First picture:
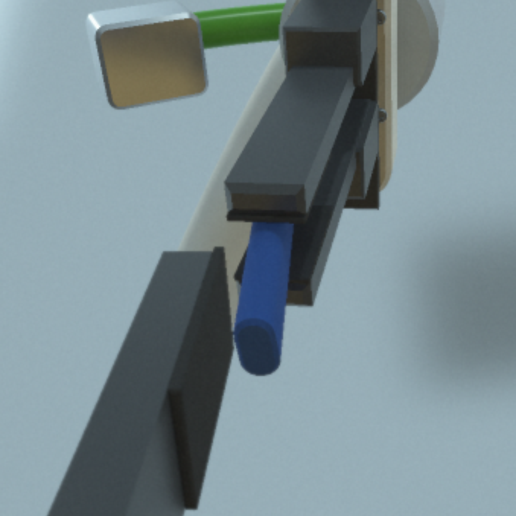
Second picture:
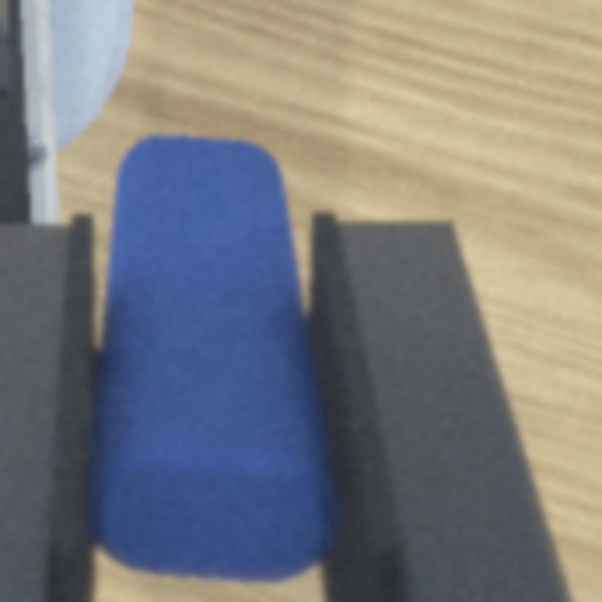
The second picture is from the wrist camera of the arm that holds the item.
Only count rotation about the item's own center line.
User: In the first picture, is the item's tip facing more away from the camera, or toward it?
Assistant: toward
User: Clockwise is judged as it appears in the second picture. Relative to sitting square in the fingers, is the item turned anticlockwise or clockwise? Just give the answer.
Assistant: clockwise
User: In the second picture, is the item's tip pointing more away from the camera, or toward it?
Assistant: away
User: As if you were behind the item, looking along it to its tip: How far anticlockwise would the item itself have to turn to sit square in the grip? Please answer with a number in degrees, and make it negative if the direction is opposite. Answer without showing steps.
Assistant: 5
